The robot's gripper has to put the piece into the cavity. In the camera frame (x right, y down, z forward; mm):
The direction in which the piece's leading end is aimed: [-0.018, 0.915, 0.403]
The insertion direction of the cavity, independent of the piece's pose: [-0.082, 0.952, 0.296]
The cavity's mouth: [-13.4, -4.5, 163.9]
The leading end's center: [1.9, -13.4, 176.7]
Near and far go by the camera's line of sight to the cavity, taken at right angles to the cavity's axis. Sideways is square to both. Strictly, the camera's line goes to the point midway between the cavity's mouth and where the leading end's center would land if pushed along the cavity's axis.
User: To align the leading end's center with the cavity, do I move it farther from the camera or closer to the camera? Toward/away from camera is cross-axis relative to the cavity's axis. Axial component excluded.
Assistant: Closer
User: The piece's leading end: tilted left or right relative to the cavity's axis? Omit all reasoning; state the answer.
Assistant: Right
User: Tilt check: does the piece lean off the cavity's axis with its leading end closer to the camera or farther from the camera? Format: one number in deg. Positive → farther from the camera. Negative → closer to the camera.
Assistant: 6
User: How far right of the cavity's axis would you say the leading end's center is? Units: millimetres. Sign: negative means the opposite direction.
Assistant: 15.1
